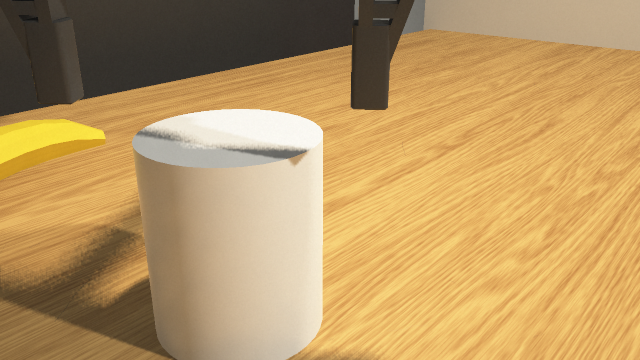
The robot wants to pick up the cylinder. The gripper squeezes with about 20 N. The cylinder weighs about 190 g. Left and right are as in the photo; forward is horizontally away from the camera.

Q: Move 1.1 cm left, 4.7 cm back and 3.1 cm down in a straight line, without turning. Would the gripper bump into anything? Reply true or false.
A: false
